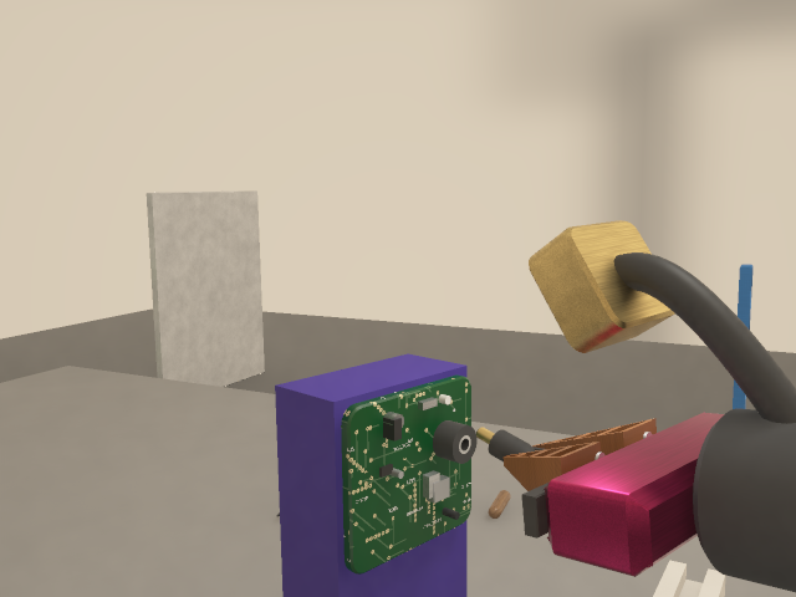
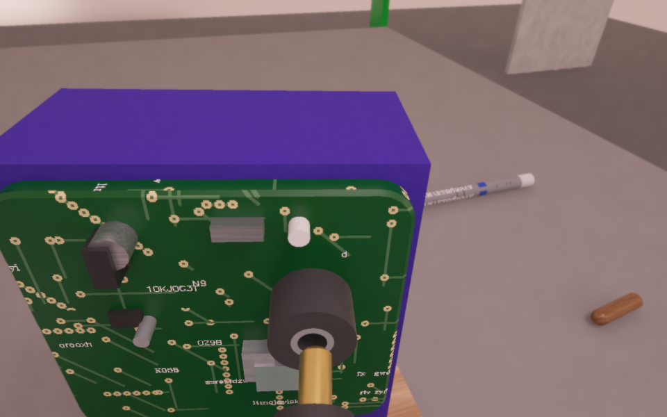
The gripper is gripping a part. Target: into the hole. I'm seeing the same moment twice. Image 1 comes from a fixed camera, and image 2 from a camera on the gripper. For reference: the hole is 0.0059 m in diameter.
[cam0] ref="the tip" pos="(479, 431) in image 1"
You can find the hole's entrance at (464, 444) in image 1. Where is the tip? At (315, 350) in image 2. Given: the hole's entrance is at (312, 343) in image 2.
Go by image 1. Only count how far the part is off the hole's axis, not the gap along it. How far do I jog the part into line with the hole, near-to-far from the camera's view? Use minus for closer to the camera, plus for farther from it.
+2.7 mm
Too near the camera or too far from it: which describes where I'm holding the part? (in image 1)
Too near the camera.
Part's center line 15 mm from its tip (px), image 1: (504, 446)
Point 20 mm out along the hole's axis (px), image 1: (500, 454)
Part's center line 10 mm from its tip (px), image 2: (314, 411)
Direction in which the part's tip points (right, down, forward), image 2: [-0.01, -0.73, 0.68]
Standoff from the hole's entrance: 8.0 mm
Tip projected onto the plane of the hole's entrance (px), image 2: (314, 315)
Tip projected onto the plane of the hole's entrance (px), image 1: (465, 428)
